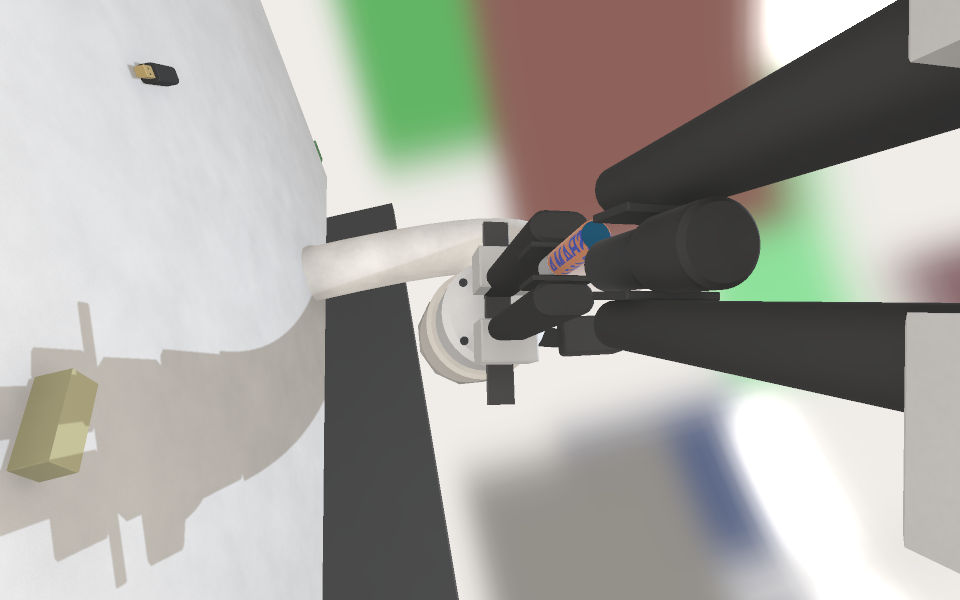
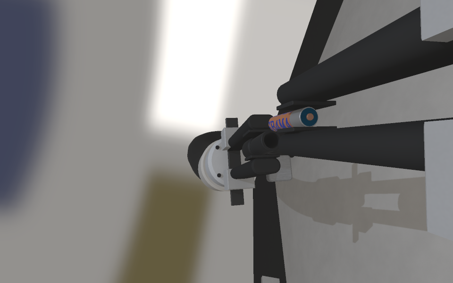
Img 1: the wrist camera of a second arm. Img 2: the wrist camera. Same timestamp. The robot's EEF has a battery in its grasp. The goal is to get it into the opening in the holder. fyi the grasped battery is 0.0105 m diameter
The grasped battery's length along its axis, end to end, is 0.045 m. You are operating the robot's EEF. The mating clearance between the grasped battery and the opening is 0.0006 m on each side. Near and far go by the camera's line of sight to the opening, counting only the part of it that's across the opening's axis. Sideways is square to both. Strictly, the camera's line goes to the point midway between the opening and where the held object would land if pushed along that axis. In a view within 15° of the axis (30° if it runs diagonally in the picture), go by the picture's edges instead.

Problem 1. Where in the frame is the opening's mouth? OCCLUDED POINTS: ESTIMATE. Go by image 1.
(608, 265)
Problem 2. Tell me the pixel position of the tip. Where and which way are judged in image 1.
(595, 235)
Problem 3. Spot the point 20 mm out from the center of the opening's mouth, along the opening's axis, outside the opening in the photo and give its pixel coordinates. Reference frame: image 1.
(582, 270)
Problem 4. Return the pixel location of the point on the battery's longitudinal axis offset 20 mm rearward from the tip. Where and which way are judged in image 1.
(572, 253)
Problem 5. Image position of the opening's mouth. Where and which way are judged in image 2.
(271, 140)
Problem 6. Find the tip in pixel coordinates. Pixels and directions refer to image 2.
(275, 123)
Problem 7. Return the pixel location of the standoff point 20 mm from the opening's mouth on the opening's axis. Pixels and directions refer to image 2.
(283, 134)
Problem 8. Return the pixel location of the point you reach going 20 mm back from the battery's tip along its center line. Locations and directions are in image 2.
(288, 121)
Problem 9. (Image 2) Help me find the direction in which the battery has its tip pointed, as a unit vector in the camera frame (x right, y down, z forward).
[-0.19, 0.01, 0.98]
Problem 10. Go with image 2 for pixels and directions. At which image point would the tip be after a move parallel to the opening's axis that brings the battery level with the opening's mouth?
(271, 126)
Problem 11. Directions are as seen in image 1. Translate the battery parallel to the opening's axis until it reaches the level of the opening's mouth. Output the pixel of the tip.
(607, 231)
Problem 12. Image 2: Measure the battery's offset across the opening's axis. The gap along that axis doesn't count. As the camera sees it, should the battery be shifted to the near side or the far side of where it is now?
the near side
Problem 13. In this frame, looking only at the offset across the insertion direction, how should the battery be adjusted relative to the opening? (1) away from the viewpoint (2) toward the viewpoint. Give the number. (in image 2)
2
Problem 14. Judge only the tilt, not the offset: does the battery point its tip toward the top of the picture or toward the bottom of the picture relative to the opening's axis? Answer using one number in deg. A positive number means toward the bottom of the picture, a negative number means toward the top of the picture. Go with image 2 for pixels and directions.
-9
